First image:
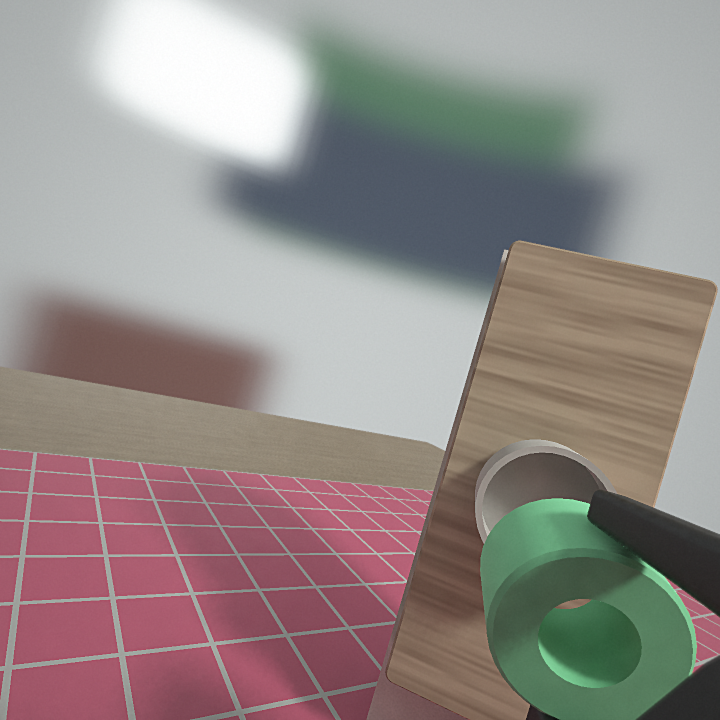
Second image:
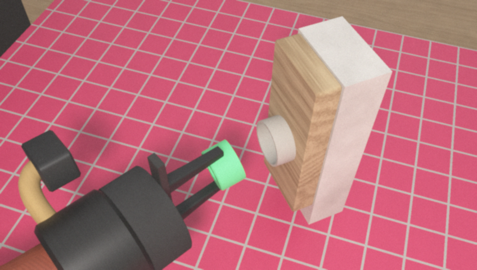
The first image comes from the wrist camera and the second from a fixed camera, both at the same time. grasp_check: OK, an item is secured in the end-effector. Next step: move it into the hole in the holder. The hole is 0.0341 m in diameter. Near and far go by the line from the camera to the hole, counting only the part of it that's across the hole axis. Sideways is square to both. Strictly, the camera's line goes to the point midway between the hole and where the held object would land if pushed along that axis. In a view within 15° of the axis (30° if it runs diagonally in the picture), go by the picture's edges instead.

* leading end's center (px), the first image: (561, 573)
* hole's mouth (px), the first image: (546, 515)
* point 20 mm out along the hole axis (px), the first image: (560, 539)
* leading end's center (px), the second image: (234, 158)
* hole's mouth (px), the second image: (266, 143)
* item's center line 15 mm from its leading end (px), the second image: (217, 168)
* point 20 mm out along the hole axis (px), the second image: (243, 151)
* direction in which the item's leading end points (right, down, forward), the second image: [0.87, -0.47, 0.17]
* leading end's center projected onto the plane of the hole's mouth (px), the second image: (266, 147)
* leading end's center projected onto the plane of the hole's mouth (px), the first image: (542, 534)
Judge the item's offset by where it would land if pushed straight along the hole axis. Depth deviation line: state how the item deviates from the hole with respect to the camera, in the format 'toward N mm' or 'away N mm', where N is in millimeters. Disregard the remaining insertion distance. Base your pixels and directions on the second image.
away 4 mm
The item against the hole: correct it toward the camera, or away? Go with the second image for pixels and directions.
toward the camera
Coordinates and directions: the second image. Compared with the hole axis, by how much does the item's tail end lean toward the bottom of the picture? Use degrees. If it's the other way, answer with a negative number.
10
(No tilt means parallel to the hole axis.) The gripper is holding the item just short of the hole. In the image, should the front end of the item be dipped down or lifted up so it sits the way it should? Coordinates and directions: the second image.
down
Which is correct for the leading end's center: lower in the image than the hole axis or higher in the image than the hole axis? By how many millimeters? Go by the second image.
3 mm lower
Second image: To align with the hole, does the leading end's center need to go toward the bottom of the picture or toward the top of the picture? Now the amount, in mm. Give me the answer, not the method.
3 mm up
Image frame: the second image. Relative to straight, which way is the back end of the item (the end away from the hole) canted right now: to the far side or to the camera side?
Far side
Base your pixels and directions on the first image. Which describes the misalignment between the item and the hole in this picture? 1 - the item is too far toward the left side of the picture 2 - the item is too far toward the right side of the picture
1
